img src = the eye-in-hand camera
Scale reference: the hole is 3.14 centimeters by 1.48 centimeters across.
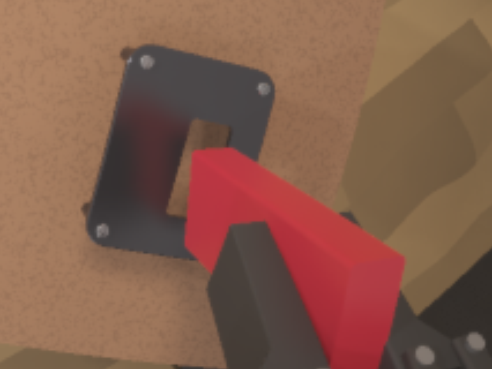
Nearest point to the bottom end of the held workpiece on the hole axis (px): (212, 180)
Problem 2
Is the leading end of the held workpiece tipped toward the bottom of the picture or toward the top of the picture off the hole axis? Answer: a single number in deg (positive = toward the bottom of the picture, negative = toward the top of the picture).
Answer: -1
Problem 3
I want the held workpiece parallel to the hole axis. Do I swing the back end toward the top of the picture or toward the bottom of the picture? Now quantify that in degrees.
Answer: Up, 1 degree
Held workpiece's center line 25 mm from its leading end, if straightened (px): (243, 226)
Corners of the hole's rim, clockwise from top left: (192, 118), (233, 127), (206, 222), (165, 215)
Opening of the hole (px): (200, 171)
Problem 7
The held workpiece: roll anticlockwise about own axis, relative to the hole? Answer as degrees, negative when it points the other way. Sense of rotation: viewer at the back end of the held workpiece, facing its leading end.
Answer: 13
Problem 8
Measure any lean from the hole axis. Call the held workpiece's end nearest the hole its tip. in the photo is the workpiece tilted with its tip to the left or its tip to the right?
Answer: left
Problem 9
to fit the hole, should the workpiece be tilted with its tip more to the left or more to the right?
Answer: right
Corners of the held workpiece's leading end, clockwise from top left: (192, 150), (235, 147), (225, 243), (184, 248)
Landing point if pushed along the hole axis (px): (198, 188)
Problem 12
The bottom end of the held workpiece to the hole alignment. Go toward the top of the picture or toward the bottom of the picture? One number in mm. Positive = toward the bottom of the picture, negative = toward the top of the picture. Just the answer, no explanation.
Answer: -6
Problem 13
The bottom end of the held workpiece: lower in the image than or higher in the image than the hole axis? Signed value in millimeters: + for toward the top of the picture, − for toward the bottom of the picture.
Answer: -6
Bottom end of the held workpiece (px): (209, 198)
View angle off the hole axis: 27 degrees
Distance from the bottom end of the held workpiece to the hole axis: 6 mm
